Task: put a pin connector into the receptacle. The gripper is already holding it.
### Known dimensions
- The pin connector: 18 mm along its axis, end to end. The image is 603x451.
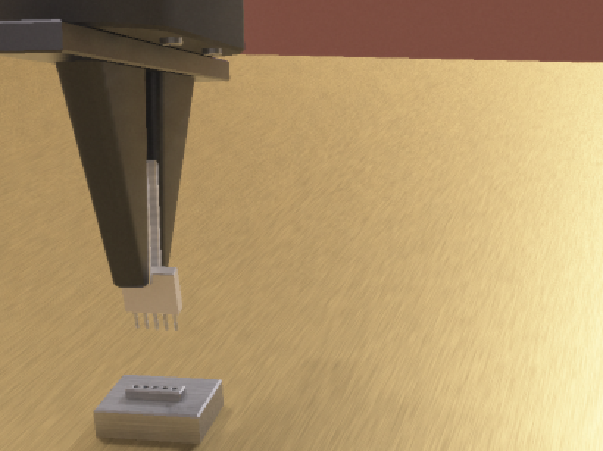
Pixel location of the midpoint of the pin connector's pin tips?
(157, 328)
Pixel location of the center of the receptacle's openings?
(155, 387)
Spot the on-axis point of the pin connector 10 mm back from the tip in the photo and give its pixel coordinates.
(152, 295)
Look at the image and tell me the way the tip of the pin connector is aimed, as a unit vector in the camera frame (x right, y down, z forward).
[0.03, 0.82, 0.57]
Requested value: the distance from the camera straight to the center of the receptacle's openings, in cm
29.6 cm
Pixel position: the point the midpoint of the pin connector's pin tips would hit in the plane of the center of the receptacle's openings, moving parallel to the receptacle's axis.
(161, 383)
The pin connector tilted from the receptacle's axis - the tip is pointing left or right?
right
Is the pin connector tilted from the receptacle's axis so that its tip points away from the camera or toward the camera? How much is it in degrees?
away, 13°
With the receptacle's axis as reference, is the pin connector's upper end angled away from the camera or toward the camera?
toward
